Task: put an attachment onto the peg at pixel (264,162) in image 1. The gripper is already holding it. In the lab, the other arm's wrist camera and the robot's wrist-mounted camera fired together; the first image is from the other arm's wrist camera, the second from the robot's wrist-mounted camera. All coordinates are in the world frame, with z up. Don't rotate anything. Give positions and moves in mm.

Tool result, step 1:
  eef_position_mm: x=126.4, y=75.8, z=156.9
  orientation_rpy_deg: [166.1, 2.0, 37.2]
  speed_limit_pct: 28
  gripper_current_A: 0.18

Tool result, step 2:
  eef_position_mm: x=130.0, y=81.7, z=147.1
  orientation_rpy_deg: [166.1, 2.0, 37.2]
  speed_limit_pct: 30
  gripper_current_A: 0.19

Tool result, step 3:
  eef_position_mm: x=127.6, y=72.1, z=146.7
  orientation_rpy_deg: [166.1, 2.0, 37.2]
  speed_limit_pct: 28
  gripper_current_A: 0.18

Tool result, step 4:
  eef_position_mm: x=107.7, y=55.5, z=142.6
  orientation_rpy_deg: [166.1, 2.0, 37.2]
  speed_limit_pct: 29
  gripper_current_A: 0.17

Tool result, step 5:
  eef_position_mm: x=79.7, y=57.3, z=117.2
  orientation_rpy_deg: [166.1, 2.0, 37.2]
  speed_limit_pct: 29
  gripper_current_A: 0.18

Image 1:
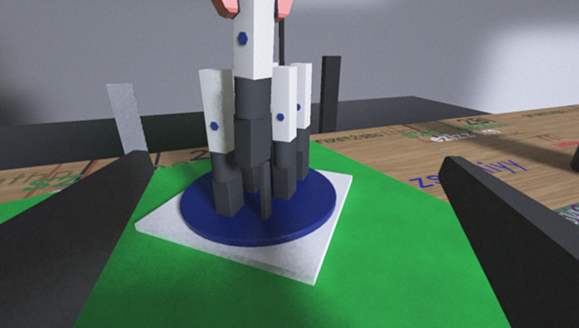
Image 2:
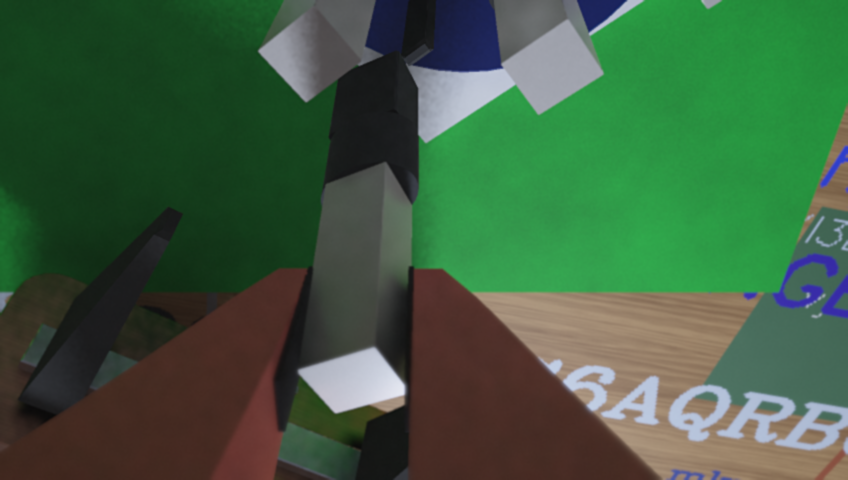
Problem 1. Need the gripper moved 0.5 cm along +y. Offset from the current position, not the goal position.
x=0.0, y=5.0, z=0.0
